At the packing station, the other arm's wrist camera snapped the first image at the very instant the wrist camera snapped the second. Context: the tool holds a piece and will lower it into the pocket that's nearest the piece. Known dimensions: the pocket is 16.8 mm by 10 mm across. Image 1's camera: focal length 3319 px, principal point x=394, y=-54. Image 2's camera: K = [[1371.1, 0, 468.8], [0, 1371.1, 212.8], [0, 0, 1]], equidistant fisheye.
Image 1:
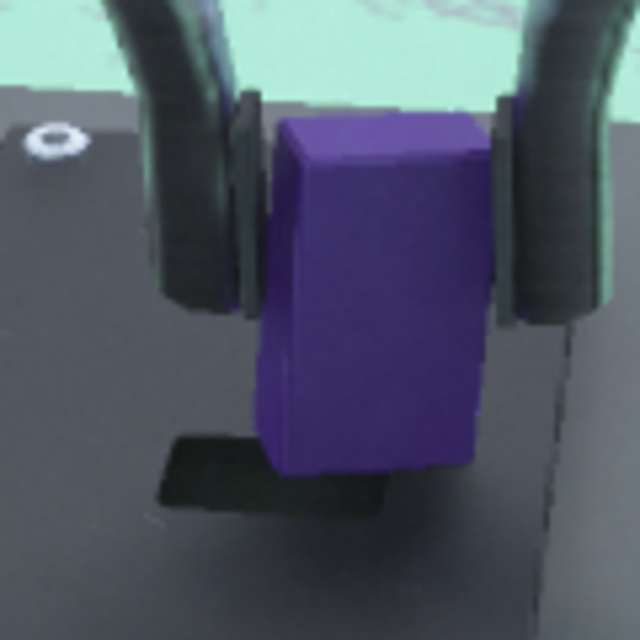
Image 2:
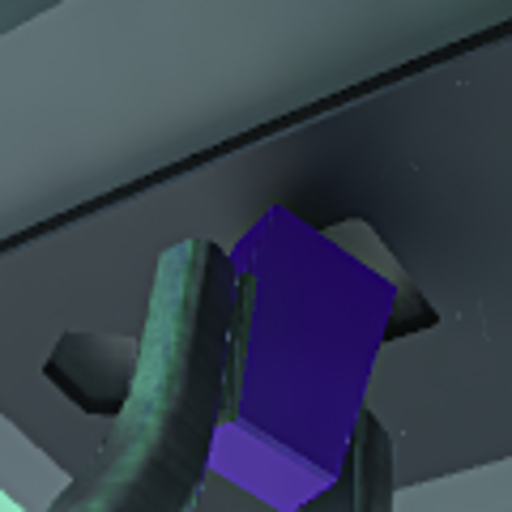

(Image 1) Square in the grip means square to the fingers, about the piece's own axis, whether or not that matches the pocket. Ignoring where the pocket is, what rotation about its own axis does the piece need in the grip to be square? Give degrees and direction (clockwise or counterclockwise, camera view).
24° clockwise
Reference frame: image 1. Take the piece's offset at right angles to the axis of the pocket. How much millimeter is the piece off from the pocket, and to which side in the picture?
6.5 mm to the right
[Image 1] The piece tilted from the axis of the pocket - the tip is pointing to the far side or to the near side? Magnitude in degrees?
5 deg to the near side
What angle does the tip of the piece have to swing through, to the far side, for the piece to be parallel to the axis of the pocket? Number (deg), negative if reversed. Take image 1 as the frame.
5
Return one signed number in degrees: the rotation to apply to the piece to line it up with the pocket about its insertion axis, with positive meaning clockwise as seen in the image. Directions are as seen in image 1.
23
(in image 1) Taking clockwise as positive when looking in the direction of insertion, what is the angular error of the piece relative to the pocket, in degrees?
-23°
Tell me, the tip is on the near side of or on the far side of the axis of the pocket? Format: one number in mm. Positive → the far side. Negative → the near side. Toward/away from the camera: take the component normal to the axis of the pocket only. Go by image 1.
0.3
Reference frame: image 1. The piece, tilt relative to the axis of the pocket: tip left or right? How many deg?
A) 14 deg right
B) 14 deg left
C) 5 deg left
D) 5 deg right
C
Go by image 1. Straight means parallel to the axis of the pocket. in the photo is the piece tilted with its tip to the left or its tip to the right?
left
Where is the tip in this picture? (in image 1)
x=361, y=448
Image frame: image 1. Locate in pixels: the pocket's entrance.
x=275, y=476
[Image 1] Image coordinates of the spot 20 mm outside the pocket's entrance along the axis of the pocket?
x=272, y=244
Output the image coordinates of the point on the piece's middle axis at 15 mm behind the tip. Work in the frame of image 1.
x=378, y=265
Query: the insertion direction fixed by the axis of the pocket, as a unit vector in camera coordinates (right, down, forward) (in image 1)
[-0.01, 0.91, 0.42]
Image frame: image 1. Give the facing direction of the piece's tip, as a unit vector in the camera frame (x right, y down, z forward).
[-0.08, 0.94, 0.33]
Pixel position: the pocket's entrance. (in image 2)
x=362, y=285
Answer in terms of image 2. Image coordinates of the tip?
x=317, y=263
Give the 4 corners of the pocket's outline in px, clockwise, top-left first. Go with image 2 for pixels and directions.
x=277, y=247, x=361, y=214, x=444, y=322, x=363, y=350
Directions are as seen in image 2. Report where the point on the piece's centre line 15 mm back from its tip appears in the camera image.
x=275, y=372
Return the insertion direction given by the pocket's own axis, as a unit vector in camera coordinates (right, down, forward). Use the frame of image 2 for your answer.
[0.06, -0.66, 0.75]
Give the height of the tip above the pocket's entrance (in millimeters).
2.3
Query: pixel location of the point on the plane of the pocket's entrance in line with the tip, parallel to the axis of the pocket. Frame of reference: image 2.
x=320, y=248
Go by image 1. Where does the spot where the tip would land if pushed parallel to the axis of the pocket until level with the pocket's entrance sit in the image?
x=361, y=473
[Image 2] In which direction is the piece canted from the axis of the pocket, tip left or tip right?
Right
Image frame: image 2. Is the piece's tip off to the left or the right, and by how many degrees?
The right, 7°
